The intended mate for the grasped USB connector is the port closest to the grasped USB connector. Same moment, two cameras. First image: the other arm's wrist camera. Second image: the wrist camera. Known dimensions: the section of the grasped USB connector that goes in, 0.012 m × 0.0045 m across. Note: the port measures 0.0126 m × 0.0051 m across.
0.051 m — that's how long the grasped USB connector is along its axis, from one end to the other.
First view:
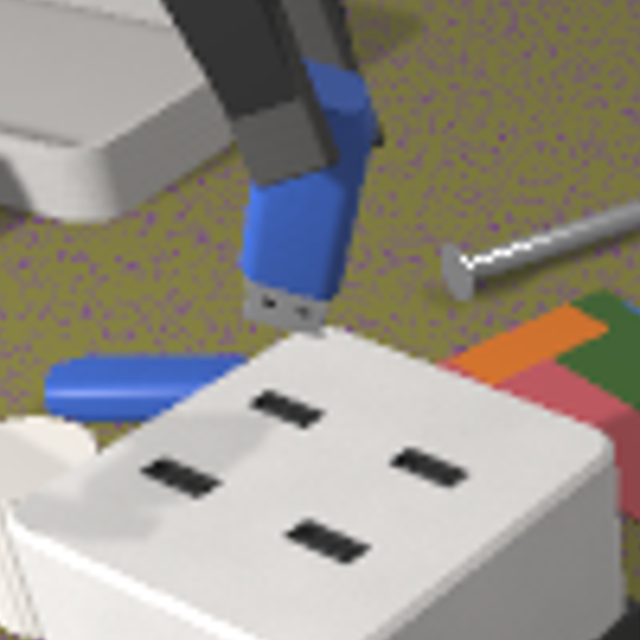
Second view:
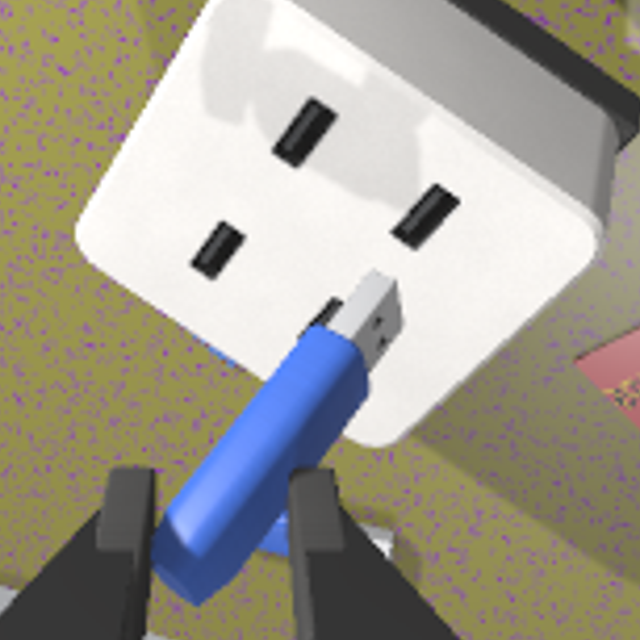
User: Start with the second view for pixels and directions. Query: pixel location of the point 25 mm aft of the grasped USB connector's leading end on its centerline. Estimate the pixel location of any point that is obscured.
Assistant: (289, 427)
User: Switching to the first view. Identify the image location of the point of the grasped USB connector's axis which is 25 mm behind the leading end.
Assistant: (302, 213)
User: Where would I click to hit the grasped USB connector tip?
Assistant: (284, 318)
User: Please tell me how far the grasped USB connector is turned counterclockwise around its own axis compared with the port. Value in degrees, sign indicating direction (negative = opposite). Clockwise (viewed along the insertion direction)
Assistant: 32
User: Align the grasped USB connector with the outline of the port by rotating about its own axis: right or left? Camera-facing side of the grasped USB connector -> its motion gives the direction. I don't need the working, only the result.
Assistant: left
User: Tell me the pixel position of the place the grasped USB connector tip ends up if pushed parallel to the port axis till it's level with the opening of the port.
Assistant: (303, 415)
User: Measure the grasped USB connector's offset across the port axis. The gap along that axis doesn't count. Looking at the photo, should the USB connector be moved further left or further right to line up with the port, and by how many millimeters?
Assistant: Further left, 2.4 mm
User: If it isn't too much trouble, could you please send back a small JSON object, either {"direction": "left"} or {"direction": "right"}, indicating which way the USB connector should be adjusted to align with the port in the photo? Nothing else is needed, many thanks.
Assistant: {"direction": "left"}
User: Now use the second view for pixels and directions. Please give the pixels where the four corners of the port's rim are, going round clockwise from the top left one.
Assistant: (435, 182), (462, 201), (415, 251), (389, 233)
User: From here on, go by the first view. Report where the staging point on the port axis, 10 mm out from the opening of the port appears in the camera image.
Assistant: (275, 355)
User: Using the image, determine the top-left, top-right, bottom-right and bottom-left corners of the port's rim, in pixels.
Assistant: (246, 404), (269, 390), (327, 414), (304, 428)
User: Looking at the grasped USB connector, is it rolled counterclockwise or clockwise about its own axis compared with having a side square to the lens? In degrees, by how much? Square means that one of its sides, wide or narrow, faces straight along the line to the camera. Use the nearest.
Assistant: Unclear from this view: somewhere between 15° clockwise and 23° counterclockwise. I'd look again from closer, or from another side.
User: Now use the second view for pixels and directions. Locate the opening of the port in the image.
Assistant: (425, 217)
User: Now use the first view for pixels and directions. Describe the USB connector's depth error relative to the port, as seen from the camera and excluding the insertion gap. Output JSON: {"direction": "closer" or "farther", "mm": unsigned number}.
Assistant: {"direction": "closer", "mm": 2.6}
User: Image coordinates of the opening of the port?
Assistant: (286, 409)
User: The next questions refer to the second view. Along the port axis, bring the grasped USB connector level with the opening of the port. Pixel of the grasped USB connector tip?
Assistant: (413, 232)
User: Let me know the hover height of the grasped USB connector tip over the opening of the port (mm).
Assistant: 17.7
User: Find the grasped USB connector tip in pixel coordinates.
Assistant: (388, 297)
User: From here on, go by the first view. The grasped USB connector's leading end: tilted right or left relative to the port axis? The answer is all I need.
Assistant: left
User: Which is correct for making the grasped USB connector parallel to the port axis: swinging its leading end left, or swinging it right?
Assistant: right
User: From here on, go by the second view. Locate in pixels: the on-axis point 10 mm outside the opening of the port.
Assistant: (412, 253)
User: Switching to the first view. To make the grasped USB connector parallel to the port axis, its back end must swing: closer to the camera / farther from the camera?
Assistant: farther
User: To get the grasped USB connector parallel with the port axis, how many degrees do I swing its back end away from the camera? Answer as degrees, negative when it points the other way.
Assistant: 26
